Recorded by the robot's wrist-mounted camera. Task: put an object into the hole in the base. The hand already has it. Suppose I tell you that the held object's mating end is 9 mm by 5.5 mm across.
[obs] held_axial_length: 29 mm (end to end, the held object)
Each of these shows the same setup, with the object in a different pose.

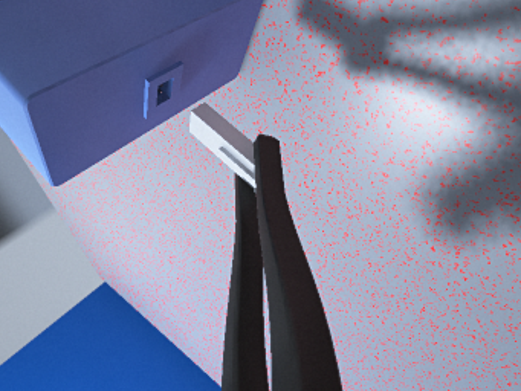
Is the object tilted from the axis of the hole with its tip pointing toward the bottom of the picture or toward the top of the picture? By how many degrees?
3° down
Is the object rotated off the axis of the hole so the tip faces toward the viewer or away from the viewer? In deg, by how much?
5° away
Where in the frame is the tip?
(196, 116)
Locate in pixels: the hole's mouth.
(164, 92)
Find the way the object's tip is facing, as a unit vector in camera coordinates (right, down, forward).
[-0.71, -0.63, 0.30]
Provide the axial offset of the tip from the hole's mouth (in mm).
12

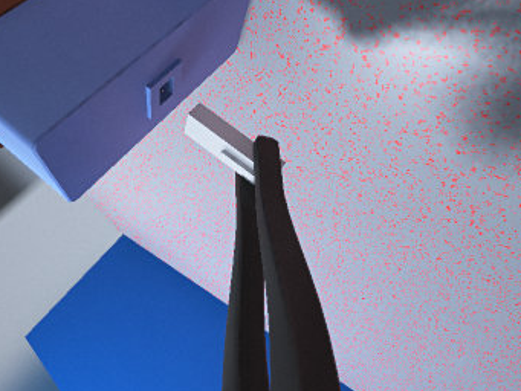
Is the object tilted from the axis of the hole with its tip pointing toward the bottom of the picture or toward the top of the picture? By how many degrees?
2° down
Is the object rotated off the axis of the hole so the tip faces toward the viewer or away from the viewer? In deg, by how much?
0°
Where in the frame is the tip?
(191, 117)
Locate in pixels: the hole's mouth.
(166, 91)
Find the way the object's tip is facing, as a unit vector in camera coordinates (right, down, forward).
[-0.79, -0.60, 0.12]
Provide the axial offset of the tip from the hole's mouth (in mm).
11

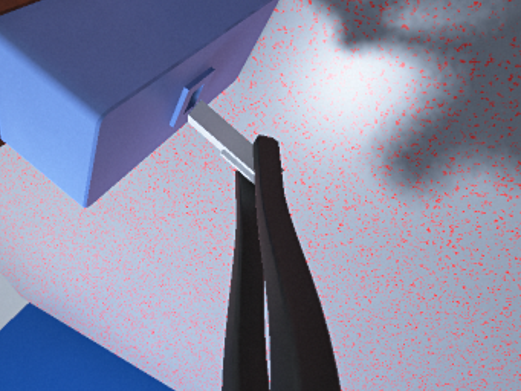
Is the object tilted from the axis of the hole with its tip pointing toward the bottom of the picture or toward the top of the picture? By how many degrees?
2° up
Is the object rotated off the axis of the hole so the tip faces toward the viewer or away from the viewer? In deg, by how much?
3° toward
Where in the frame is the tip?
(193, 110)
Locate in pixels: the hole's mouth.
(193, 99)
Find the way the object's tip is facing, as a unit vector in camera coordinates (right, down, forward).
[-0.75, -0.66, -0.01]
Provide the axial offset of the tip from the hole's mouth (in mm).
3

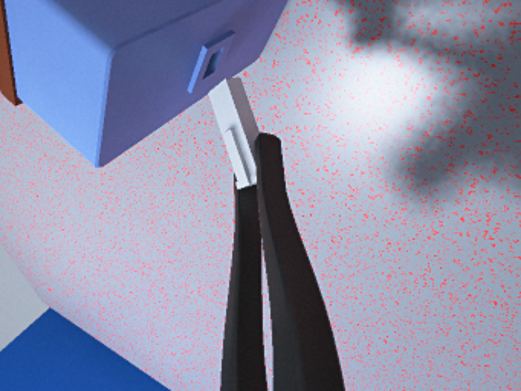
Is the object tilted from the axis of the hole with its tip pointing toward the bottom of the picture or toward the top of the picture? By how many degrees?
30° up
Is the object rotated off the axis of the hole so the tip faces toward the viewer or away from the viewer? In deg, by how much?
6° away
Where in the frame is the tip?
(223, 84)
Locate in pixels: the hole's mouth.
(212, 64)
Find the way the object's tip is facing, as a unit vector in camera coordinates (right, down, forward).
[-0.32, -0.94, 0.11]
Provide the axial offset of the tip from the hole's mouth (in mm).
6

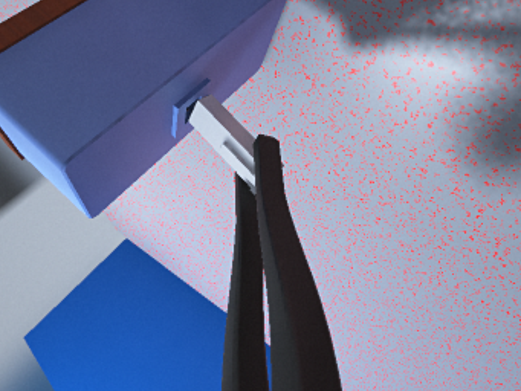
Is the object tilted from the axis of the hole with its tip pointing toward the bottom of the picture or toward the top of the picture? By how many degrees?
6° up
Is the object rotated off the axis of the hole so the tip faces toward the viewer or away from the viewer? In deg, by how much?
3° away
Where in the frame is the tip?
(199, 107)
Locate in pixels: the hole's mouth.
(192, 110)
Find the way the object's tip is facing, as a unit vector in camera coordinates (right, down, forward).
[-0.67, -0.72, 0.17]
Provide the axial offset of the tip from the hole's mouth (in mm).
1

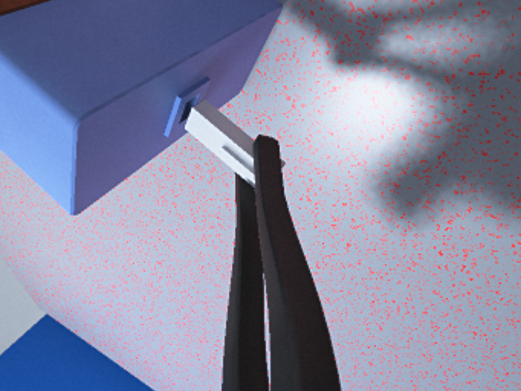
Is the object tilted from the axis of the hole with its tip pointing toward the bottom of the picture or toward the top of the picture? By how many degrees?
0°
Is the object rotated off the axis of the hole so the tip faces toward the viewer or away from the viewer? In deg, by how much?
0°
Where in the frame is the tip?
(193, 113)
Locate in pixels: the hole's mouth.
(189, 109)
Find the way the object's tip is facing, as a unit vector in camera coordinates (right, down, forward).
[-0.75, -0.64, 0.13]
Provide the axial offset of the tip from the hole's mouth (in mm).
2

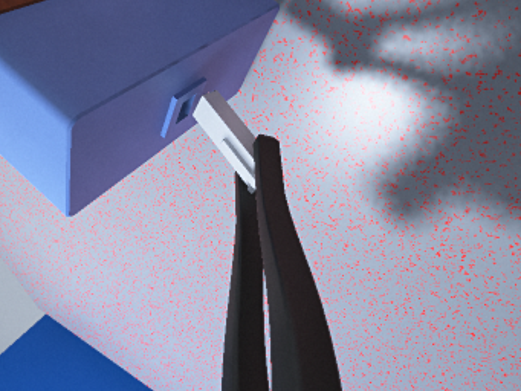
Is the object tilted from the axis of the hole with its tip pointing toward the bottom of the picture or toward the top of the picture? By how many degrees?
11° up
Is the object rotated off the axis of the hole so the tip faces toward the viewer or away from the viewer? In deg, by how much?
5° away
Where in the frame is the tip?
(203, 101)
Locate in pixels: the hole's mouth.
(185, 109)
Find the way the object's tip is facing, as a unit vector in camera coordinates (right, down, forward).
[-0.60, -0.77, 0.20]
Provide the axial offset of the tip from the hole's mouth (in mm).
2

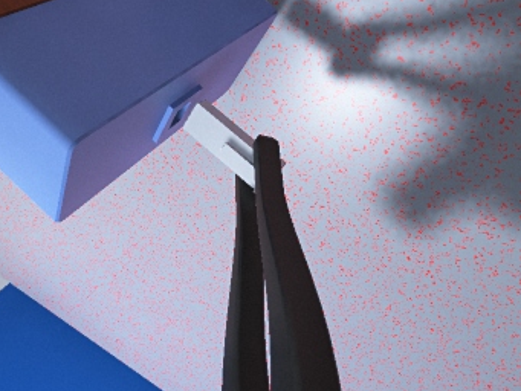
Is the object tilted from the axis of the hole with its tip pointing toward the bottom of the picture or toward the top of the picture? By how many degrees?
3° down
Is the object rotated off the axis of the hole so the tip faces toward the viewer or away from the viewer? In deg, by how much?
6° away
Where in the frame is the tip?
(193, 113)
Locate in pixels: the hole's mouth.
(179, 116)
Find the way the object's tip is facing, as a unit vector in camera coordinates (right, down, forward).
[-0.75, -0.64, 0.13]
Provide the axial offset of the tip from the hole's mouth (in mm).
2
